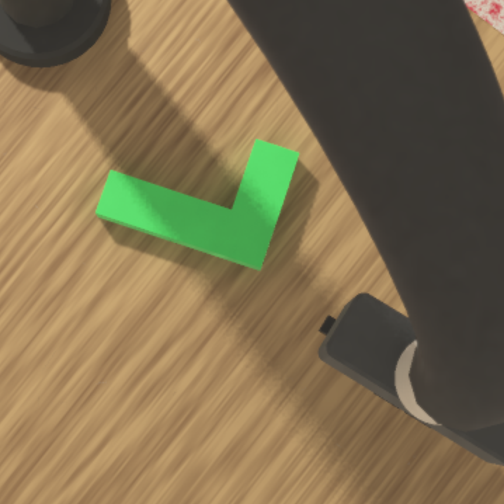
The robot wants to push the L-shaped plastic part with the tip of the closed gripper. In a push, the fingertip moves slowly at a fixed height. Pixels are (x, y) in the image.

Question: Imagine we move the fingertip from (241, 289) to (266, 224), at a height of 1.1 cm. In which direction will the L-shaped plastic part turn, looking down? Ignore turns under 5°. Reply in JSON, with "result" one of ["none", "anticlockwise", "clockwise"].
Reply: {"result": "anticlockwise"}
